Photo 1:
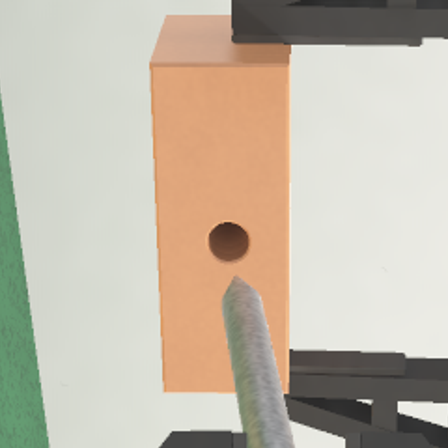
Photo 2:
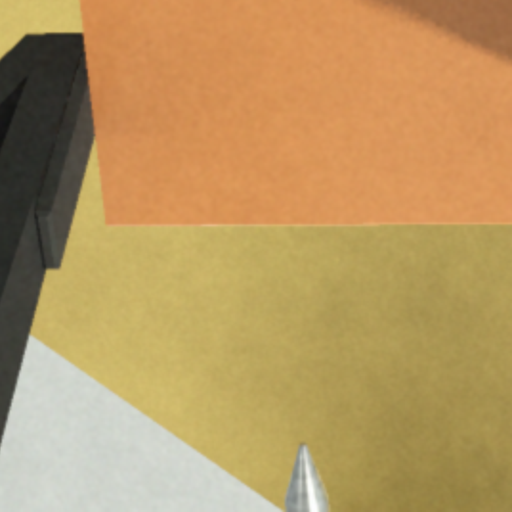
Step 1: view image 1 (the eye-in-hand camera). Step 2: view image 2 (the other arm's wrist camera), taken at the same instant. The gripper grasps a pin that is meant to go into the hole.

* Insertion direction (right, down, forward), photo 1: [0.02, -0.49, 0.87]
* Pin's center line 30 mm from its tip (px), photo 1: (269, 444)
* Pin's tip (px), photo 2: (303, 444)
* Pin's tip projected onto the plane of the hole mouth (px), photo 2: (292, 189)
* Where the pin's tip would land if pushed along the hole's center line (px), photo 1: (245, 185)
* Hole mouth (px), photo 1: (228, 242)
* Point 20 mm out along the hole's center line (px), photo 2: (382, 377)
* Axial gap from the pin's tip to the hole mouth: 25.5 mm

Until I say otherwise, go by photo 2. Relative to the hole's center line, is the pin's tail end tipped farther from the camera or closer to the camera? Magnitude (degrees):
Closer, 7°

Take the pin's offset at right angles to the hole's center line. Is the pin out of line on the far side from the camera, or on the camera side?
On the camera side, 1.8 mm.

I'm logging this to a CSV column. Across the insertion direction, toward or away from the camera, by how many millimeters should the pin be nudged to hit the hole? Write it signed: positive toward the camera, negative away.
-1.8
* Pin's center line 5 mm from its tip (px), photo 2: (306, 493)

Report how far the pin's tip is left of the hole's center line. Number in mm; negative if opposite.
6.7

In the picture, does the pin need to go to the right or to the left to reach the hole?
It needs to go to the right.
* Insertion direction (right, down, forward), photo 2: [-0.02, -0.87, -0.49]
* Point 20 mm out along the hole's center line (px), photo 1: (219, 318)
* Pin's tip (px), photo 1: (236, 278)
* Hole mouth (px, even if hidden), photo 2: (381, 174)

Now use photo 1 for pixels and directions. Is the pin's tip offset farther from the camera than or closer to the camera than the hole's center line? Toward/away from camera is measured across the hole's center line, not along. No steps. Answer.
Closer

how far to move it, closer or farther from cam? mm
farther, 6.8 mm
